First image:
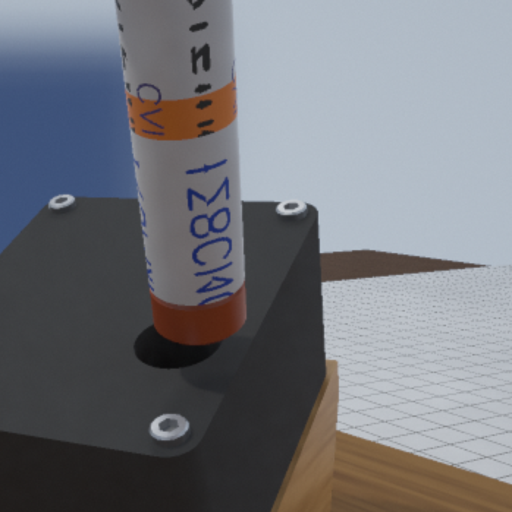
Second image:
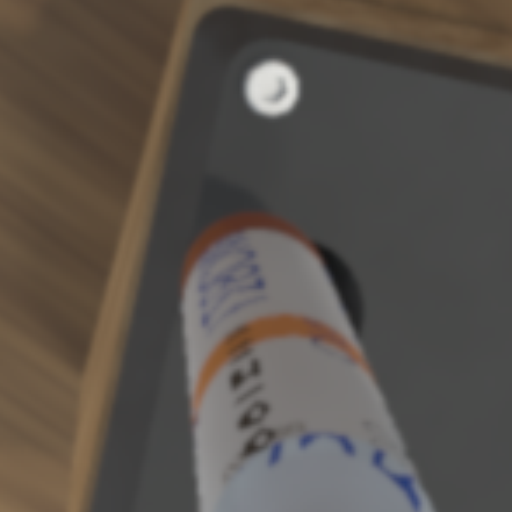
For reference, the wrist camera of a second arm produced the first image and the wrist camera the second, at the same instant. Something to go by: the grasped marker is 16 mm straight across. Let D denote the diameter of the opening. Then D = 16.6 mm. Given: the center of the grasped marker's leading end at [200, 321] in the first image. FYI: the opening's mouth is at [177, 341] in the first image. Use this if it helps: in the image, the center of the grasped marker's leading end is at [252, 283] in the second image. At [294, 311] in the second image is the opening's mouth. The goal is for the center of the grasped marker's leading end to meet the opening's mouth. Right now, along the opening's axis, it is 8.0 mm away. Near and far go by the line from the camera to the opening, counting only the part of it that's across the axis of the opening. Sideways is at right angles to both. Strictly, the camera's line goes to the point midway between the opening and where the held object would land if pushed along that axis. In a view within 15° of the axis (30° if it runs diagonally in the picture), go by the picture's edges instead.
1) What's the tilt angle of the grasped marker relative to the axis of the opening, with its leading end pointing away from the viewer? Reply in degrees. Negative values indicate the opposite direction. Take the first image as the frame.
0
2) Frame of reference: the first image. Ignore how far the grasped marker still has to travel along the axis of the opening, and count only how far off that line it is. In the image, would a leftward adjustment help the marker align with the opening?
Yes
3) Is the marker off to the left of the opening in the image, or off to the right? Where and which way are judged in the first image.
It's off to the right.
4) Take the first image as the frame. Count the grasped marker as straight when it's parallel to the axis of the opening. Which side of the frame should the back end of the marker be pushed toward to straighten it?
Left
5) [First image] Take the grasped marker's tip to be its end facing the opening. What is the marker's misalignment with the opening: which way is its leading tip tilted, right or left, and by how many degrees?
Left, 3 degrees
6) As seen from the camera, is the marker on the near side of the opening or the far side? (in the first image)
near
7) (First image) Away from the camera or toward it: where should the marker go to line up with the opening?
Away from it
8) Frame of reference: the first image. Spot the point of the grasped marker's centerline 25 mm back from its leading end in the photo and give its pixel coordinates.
[189, 190]
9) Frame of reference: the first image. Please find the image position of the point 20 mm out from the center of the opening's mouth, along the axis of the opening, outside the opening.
[161, 248]
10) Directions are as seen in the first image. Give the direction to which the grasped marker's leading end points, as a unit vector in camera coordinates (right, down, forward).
[0.15, 0.77, 0.62]
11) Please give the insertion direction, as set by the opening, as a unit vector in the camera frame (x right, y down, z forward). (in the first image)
[0.21, 0.77, 0.61]
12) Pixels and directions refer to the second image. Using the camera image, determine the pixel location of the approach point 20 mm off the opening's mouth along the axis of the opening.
[325, 371]
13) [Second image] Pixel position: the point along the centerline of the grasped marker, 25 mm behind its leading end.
[273, 362]
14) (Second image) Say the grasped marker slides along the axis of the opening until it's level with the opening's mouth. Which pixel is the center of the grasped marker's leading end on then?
[243, 264]
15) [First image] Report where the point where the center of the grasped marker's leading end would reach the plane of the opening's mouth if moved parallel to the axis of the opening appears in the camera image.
[205, 358]
